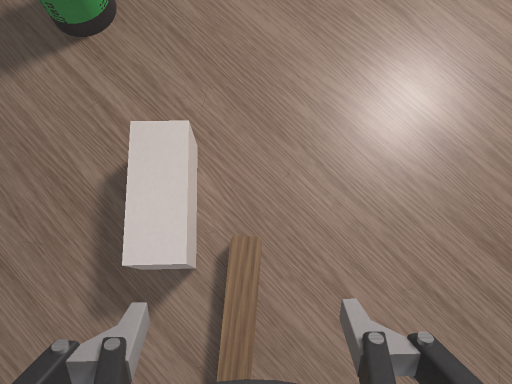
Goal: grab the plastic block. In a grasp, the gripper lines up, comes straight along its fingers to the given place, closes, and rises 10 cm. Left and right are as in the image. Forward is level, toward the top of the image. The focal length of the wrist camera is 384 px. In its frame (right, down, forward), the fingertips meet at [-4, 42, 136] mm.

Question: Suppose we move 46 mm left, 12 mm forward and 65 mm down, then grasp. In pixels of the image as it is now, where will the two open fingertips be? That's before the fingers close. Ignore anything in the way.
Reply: [91, 282] and [222, 280]

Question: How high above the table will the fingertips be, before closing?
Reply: 42 mm

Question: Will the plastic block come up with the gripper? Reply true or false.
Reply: false
